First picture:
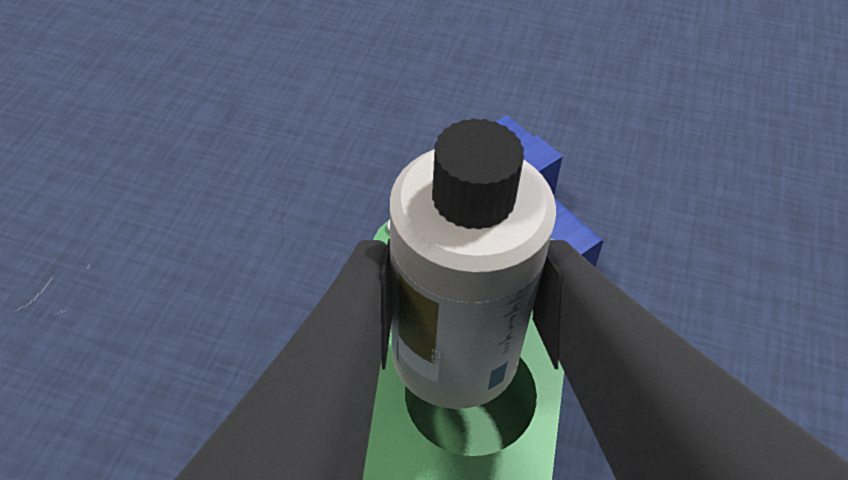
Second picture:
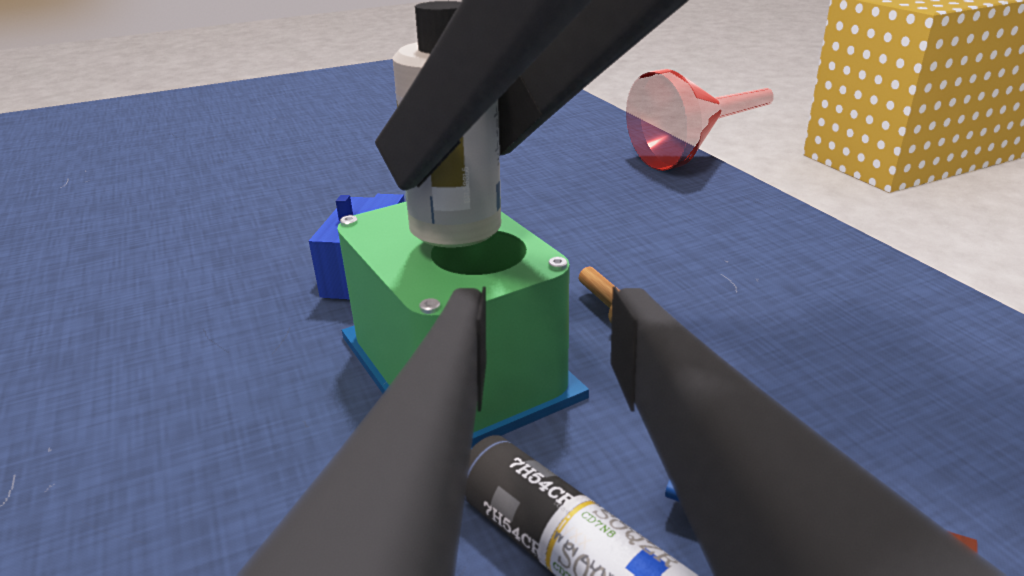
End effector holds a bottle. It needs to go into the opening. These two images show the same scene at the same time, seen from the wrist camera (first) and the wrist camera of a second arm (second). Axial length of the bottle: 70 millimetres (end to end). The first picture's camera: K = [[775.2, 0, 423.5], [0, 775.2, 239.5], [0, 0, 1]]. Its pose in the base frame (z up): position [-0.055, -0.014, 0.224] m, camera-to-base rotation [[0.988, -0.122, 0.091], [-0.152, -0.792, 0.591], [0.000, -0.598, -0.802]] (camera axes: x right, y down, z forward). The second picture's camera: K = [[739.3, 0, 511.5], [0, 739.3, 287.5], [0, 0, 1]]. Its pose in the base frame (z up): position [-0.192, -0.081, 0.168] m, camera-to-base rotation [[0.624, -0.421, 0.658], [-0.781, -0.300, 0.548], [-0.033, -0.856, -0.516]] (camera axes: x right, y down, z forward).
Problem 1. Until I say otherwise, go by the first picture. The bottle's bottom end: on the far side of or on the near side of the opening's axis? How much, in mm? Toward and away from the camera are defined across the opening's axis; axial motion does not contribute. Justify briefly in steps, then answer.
The first picture: bottom at x=454, y=353, opening at x=470, y=392
The second picture: bottom at x=455, y=229, opening at x=478, y=251
Let g be the gap along the axis, d the offset away from the first picture's camera, and s the offset to the right in the first picture
s ≈ -4.6 mm
In the first picture it looks 8.5 mm out along the axis: 0.44 g + 0.9 d + 0.02 s = 8.5
In the second picture it looks 7.5 mm out along the axis: 0.88 g + 0.4 d + 0.25 s = 7.5
Solving: g = 7.1 mm, d = 6.1 mm
=> far side, 6.1 mm

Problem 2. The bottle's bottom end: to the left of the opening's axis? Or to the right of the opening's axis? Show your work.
Bottom at x=454, y=353, opening at x=470, y=392
Gap along the axis ≈ 7.1 mm
Pushed straight in, it lands at x=453, y=367
Its miss has a component of 18.9 px left
Scale that way ≈ 4.1 px/mm
Offset = 18.9 / 4.1 = 4.6 mm
=> left

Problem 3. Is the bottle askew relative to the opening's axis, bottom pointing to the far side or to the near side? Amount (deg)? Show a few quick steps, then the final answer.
If it were straight, the bottle would be seen about 28° from end-on
It's seen about 29° from end-on
Its tail end leans 29 - 28 = 1° to the far side, so its bottom points to the near side
=> near side, 1°

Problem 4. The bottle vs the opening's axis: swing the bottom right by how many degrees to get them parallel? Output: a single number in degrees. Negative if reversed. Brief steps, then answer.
Bottom at x=454, y=353
50 mm back along its center line: x=470, y=224
If it were straight, that would be at x=463, y=226
The difference has a component of 6.9 px right
At about 5.32 px/mm, that's 6.9 / 5.32 = 1.3 mm
Its tail end leans asin(1.3 / 50) = 1° that way, so its bottom points left
=> +1

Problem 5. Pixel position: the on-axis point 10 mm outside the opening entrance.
x=472, y=373

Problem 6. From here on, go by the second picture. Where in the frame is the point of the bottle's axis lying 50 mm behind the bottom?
x=446, y=76

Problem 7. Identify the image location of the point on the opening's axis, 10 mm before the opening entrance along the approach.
x=477, y=223

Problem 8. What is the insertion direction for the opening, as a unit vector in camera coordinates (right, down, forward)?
[0.03, 0.86, 0.52]

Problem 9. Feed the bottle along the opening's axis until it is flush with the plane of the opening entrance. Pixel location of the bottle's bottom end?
x=457, y=248

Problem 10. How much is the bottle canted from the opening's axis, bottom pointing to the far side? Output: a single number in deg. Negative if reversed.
-1
